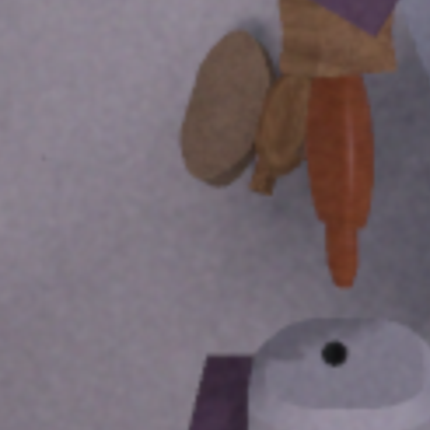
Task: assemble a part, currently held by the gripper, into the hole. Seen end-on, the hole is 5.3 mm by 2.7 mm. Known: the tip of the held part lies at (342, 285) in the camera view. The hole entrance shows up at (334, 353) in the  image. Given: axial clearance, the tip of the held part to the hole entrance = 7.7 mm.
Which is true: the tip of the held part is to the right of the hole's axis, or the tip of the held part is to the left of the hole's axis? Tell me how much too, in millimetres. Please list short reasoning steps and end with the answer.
Tip at (342, 285), hole at (334, 353)
Gap along the axis ≈ 7.7 mm
Pushed straight in, it lands at (341, 361)
Its miss has a component of 7.1 px to the right
Scale that way ≈ 10.15 px/mm
Offset = 7.1 / 10.15 = 0.7 mm
So: 0.7 mm right
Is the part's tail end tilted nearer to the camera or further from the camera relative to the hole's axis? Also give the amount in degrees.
9 degrees further
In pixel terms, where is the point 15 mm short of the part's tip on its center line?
(338, 130)
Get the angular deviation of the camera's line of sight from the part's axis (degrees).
75
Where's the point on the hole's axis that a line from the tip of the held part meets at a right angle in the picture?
(335, 278)
